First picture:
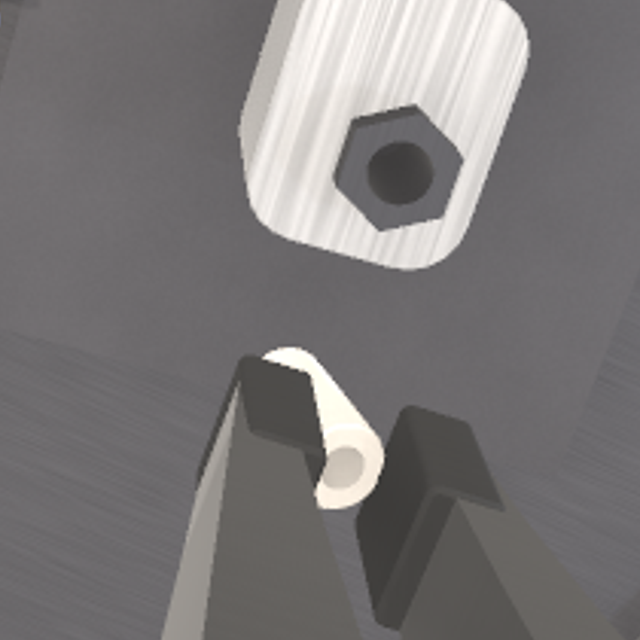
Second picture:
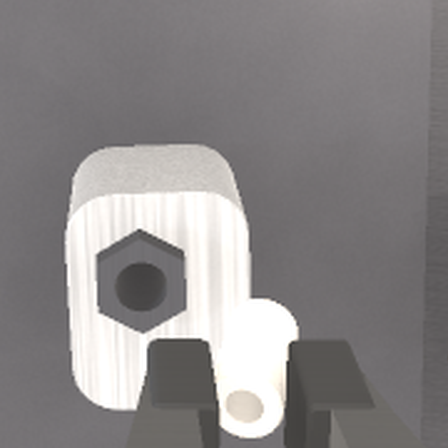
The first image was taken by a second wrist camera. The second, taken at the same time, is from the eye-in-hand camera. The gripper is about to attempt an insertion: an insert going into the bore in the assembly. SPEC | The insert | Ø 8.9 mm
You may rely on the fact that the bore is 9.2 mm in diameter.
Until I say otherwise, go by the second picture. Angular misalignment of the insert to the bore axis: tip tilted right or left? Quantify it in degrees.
right, 15.3 degrees
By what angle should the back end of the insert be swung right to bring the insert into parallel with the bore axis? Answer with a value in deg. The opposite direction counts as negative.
15.3
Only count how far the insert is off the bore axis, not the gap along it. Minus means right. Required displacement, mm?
17.0 mm
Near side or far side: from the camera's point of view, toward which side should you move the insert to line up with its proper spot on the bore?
Far side
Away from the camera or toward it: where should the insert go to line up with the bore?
Away from it
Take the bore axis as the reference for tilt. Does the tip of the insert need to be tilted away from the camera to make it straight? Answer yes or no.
yes
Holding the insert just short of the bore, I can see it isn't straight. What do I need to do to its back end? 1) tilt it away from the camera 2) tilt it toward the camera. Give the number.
2
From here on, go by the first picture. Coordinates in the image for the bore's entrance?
(400, 173)
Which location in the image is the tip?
(283, 386)
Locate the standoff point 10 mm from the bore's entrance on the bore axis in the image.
(412, 199)
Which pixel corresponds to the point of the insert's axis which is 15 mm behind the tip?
(337, 461)
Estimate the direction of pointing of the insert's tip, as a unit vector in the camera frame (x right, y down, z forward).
[-0.26, -0.21, 0.94]
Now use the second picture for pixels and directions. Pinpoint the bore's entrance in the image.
(141, 287)
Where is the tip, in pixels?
(263, 329)
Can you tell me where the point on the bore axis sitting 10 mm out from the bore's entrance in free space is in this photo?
(142, 314)
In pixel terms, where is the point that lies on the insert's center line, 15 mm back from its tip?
(245, 399)
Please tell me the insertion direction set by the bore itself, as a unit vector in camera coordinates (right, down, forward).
[0.01, -0.22, 0.97]
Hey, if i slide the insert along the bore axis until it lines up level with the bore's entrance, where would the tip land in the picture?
(231, 207)
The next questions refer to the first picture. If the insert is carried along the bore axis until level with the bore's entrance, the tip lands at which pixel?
(260, 235)
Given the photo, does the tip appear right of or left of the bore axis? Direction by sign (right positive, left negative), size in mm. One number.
-20.8
